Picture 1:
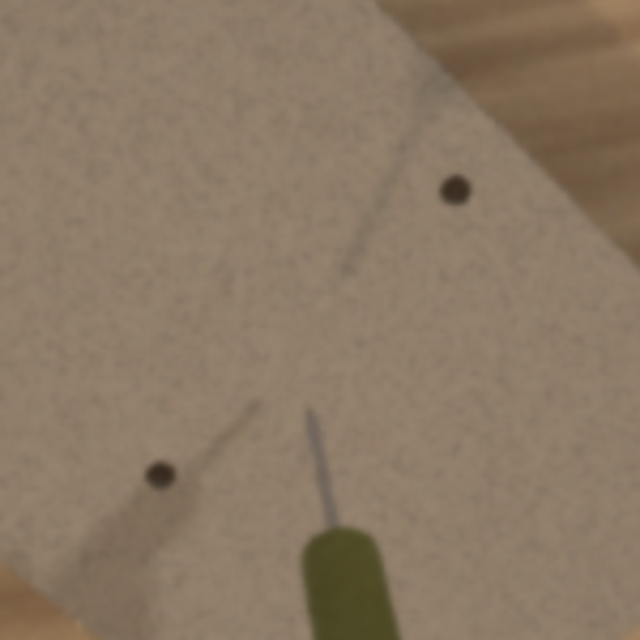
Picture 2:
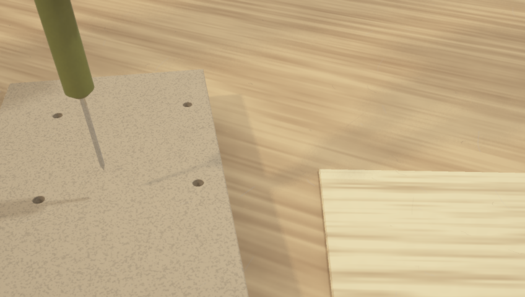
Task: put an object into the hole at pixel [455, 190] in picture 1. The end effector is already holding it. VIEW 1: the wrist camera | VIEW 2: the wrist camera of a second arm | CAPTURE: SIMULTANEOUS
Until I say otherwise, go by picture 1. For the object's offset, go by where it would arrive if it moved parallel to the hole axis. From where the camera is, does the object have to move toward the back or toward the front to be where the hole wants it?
front

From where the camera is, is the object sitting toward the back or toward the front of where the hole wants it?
back

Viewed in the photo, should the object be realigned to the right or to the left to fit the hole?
Right

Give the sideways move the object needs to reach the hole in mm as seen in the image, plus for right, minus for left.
+27.9 mm

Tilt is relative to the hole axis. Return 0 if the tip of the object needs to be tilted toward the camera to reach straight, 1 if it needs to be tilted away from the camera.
1

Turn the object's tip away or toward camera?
away
